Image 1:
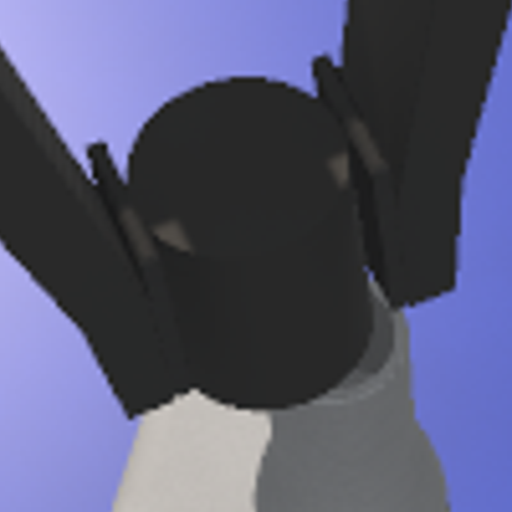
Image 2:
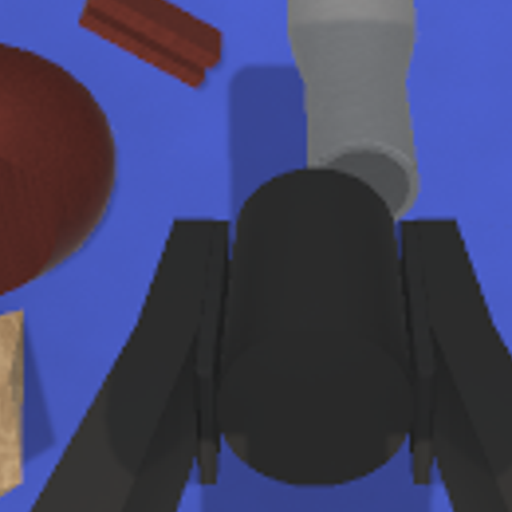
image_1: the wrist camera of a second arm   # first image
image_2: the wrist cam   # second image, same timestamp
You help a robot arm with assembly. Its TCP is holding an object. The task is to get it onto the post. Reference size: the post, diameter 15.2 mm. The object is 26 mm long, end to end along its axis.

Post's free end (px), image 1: (333, 335)
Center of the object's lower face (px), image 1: (269, 323)
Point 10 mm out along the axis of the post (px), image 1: (328, 286)
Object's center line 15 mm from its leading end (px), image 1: (251, 236)
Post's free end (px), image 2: (363, 187)
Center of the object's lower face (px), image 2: (315, 235)
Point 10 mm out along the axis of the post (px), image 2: (367, 245)
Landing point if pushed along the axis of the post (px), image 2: (314, 190)
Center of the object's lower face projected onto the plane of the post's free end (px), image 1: (275, 362)

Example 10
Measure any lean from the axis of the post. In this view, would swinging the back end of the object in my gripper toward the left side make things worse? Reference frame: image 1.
Yes

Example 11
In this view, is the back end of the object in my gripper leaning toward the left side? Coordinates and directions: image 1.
Yes

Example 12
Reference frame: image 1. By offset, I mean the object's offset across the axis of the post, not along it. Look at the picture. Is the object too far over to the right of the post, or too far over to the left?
left

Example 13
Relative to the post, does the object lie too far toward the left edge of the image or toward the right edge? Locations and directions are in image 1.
It lies too far toward the left edge.

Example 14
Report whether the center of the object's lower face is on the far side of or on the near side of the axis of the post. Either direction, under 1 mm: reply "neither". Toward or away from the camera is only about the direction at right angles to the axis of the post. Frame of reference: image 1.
Near side

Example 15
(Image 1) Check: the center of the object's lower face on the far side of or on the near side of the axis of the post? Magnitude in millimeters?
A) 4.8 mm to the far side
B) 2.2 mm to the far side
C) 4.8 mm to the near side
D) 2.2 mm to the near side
D

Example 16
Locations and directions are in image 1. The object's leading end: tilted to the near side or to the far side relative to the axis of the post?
Near side

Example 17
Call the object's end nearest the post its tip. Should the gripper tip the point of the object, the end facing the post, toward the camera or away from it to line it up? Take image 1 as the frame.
Away from it
